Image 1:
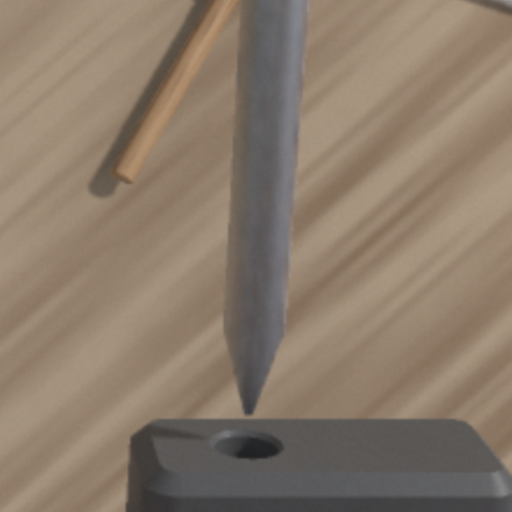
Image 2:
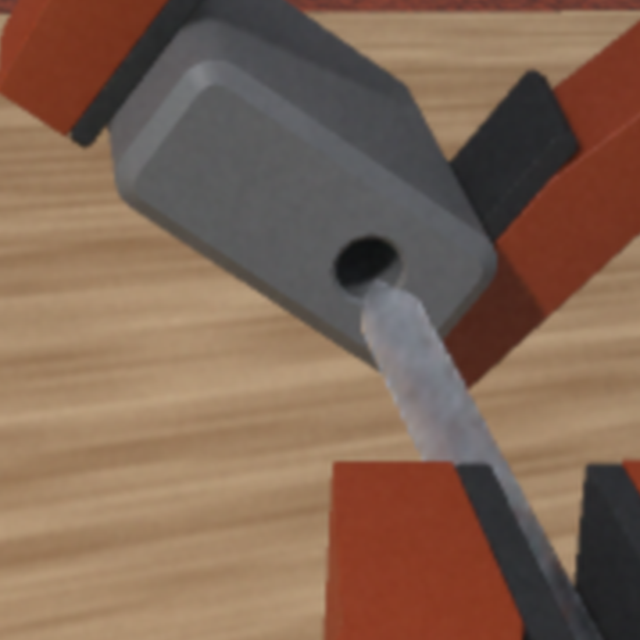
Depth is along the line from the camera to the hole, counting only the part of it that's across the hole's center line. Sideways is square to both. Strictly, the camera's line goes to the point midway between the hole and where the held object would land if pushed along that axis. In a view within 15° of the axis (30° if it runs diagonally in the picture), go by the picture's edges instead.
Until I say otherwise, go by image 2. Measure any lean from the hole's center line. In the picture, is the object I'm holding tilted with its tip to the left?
Yes

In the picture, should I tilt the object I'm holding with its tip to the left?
No
